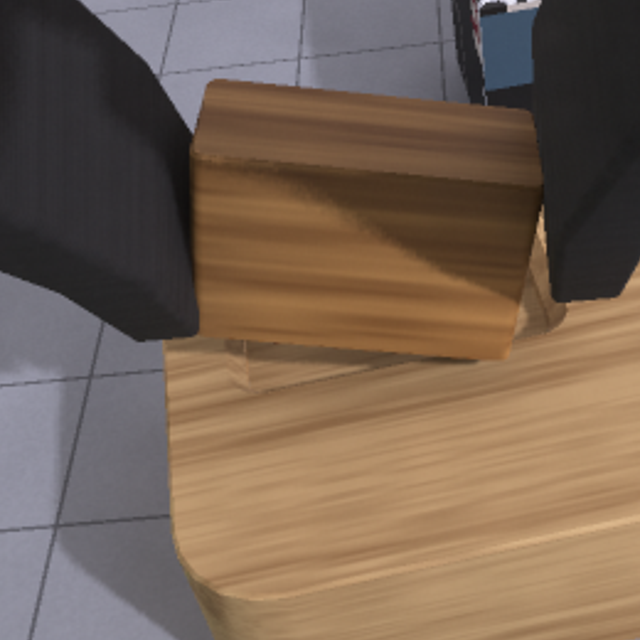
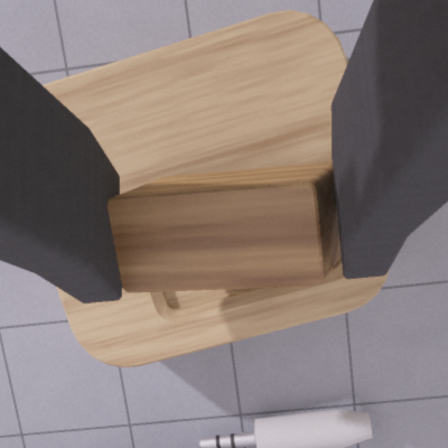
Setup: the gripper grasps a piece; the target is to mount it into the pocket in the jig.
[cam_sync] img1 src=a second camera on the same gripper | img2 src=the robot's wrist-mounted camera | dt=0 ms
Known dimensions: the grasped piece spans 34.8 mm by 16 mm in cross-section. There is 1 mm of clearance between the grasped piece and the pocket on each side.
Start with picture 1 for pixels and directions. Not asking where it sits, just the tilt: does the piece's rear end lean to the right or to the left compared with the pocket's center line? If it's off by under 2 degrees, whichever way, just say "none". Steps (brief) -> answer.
Leading end at [354, 306]
20 mm back along its center line: [369, 151]
If it were straight, that would be at [324, 160]
The difference has a component of 46.3 px to the right
At about 9.81 px/mm, that's 46.3 / 9.81 = 4.7 mm
Its rear end leans asin(4.7 / 20) = 14° that way, so its leading end points to the left
=> right
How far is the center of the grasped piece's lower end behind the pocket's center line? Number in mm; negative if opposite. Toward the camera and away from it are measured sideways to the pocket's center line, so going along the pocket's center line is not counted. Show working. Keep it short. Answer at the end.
Leading end at [354, 306], pocket at [388, 301]
Gap along the axis ≈ 6.1 mm
Pushed straight in, it lands at [362, 344]
Its miss has a component of 37.4 px toward the viewer
Scale that way ≈ 5.66 px/mm
Offset = 37.4 / 5.66 = 6.6 mm
=> -6.6
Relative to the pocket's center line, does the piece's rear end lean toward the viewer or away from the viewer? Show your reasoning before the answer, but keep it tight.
If it were straight, the piece would be seen about 49° from end-on
It's seen about 52° from end-on
Its rear end leans 52 - 49 = 3° away from the viewer, so its leading end points toward the viewer
=> away
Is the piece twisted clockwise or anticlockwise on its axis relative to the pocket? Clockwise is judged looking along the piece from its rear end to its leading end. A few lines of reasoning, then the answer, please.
Across its leading end, its midline runs from [200, 293] to [505, 319]
Matched to the pocket, that would run from [199, 309] to [501, 303]
So it's rolled about 10° clockwise
=> clockwise
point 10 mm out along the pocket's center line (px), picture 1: [377, 237]
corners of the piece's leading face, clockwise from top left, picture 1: [208, 252], [500, 278], [509, 364], [190, 338]
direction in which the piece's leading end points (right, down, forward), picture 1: [-0.12, 0.73, 0.68]
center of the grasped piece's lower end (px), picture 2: [251, 213]
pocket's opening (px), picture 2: [242, 248]
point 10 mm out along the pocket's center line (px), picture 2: [238, 256]
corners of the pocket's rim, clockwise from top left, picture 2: [139, 228], [322, 177], [345, 267], [167, 315]
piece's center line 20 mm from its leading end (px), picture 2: [216, 238]
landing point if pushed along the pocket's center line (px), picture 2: [254, 210]
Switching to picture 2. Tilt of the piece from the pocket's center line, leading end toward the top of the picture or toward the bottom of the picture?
up
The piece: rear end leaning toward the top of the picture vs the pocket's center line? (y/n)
no
